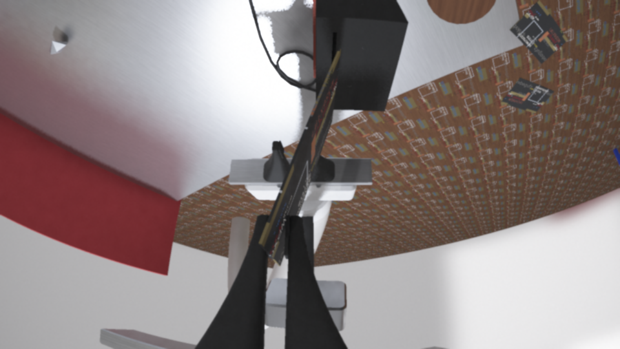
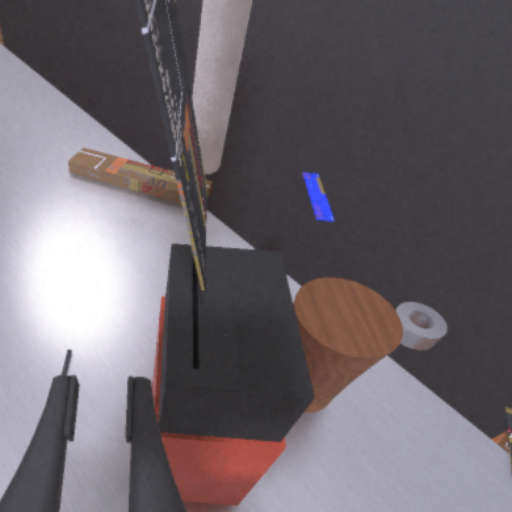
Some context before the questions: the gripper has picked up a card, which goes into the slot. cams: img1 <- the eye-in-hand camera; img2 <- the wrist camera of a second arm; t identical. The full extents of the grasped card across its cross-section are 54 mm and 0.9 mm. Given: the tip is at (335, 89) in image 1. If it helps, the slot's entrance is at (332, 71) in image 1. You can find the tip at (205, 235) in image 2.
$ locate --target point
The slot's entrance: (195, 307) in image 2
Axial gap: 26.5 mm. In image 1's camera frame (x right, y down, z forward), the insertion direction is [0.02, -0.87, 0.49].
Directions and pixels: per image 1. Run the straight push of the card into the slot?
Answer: No. Tilt the card's tail end 17.3° to the right, pivoting on its tip. Move the card 0.7 mm to the left and 9.6 mm away from the viewer. Then slide it straight in.
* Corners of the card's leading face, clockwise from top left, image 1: (338, 49), (340, 50), (332, 119), (330, 119)
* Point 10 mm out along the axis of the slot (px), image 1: (333, 82)
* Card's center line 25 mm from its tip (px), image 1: (321, 127)
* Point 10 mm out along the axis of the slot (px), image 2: (199, 288)
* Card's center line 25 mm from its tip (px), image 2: (193, 171)
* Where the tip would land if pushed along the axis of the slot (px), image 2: (194, 288)
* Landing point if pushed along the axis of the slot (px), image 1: (333, 58)
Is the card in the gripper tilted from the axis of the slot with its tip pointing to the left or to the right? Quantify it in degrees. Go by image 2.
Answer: Right, 16.4°
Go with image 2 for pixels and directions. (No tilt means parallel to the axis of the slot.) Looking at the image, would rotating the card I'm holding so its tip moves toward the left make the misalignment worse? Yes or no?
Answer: No
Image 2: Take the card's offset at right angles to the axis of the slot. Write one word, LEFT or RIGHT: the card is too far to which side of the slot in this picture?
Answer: LEFT
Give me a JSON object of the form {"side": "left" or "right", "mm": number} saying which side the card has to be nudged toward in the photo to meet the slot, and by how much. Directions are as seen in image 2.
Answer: {"side": "right", "mm": 1.7}
